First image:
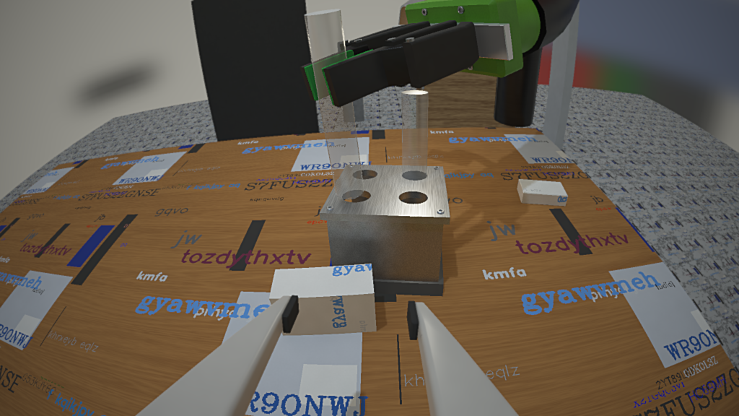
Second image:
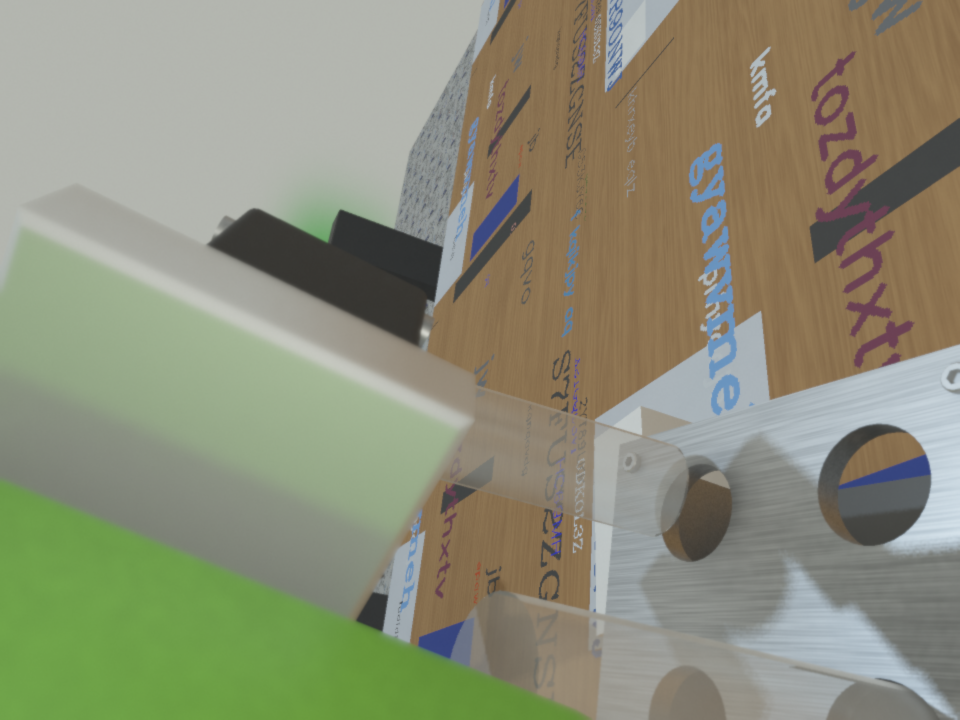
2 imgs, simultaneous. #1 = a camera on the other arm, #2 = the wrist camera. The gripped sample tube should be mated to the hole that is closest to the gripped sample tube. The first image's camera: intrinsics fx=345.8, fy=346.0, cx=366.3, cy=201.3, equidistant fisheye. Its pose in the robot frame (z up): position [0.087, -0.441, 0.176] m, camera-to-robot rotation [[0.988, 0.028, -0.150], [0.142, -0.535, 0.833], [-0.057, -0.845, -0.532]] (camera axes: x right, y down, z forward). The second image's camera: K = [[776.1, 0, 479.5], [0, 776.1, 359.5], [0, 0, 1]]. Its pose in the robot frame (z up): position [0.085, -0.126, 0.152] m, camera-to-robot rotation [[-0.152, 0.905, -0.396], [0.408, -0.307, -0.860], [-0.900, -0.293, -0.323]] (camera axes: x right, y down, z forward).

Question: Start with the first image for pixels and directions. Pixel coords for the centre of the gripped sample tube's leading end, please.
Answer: (350, 191)

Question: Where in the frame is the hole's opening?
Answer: (356, 195)

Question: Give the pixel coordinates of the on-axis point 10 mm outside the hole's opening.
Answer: (355, 182)

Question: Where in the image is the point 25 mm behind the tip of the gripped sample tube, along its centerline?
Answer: (344, 159)

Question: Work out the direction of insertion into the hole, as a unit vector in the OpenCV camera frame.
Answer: [0.04, 0.89, 0.45]

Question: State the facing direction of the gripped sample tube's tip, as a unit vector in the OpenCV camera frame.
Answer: [0.10, 0.79, 0.61]

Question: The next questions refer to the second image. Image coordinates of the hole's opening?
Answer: (694, 511)

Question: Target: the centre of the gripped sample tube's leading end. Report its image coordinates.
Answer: (665, 491)

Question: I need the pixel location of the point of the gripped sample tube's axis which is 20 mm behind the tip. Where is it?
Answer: (573, 465)

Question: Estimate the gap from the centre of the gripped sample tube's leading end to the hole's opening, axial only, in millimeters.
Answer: 4.6

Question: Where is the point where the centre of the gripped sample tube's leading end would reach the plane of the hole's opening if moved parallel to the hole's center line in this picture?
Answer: (682, 497)

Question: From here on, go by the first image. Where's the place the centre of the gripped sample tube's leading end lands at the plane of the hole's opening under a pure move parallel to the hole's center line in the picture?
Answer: (350, 198)

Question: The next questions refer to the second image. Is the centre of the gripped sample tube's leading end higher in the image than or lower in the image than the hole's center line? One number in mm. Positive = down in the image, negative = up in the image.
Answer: -2.1

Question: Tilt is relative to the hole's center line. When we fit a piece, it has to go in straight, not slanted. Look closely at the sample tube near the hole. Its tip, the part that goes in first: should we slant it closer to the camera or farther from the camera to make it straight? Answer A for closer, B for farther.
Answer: B

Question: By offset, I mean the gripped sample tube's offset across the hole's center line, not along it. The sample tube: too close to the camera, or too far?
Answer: Too far
